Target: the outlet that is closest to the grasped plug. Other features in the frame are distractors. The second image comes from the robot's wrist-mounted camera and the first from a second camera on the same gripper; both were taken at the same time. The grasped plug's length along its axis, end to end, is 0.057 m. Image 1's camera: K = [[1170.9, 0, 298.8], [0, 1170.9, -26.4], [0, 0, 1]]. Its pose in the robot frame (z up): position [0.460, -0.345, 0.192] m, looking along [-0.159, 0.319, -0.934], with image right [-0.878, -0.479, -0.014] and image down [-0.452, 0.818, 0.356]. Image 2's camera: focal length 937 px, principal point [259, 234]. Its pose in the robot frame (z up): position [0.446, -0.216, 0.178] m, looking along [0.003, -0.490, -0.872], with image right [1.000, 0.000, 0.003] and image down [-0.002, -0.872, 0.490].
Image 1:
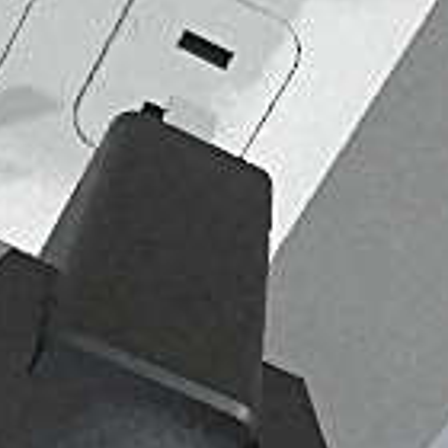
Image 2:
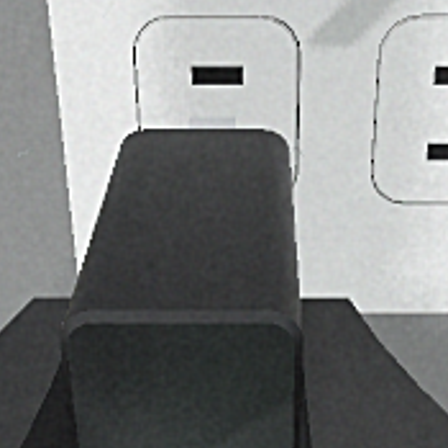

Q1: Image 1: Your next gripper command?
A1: It's lined up and straight, so push it straight in.
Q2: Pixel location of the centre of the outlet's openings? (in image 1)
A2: [185, 85]
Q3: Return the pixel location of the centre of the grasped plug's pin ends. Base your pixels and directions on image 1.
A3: [170, 145]
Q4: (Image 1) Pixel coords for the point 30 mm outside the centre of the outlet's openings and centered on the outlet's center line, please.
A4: [158, 197]
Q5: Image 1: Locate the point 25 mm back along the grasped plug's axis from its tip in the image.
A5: [144, 260]
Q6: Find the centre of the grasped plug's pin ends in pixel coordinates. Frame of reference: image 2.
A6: [214, 164]
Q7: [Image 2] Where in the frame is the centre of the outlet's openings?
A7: [218, 114]
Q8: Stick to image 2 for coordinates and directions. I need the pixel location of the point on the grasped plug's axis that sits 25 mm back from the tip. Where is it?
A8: [204, 255]
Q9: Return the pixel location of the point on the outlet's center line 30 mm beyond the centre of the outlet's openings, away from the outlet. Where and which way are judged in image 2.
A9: [209, 204]
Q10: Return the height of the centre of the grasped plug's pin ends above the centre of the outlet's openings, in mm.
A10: 17.8
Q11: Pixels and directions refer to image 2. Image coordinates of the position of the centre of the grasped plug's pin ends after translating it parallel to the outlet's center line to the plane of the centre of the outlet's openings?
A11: [218, 115]
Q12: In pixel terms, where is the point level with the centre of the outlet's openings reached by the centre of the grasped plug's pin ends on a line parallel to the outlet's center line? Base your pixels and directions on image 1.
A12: [185, 84]
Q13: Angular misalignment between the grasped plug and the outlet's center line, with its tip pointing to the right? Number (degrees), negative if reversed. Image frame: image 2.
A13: 0
